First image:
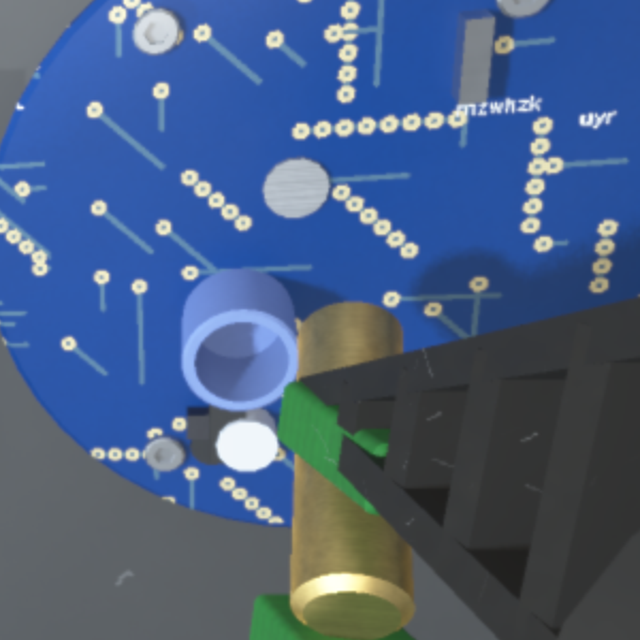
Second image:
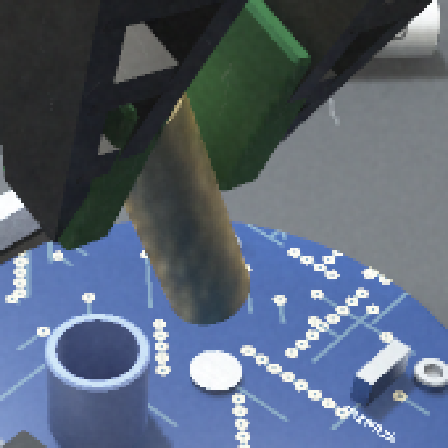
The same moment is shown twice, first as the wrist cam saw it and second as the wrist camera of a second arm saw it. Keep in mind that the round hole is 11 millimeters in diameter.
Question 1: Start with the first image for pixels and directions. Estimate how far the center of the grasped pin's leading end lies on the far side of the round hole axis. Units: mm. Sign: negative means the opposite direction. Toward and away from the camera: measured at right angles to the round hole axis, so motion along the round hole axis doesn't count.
-7
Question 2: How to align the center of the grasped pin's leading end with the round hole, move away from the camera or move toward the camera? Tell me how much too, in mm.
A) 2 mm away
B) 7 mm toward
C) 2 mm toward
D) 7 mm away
D
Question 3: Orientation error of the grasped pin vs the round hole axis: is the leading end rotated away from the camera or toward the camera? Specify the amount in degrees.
Toward, 20°
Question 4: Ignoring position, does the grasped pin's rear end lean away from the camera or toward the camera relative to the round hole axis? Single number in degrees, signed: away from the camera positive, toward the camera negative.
+20
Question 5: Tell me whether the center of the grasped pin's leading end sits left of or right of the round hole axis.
Right
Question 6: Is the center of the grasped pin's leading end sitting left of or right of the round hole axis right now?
Right
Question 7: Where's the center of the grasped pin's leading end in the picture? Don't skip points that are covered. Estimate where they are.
(349, 329)
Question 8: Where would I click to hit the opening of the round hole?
(241, 362)
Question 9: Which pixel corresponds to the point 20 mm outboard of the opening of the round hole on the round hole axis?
(247, 440)
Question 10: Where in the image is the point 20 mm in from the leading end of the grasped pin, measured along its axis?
(350, 469)
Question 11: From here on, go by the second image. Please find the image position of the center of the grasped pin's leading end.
(210, 293)
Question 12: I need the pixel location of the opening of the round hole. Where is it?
(97, 349)
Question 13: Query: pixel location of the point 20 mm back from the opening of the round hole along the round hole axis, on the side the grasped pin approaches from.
(98, 234)
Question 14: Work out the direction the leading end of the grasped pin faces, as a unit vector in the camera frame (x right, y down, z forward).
[0.28, 0.41, 0.87]
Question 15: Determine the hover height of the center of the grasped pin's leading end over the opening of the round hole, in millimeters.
11 mm
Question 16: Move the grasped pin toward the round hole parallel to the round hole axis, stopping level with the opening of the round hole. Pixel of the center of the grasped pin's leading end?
(204, 354)
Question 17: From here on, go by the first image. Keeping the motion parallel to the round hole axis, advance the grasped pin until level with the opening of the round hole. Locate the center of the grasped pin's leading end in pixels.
(339, 291)
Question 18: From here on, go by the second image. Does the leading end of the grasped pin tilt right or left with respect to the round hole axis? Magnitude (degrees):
Right, 16°
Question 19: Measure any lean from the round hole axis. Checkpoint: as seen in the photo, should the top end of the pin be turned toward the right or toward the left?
right
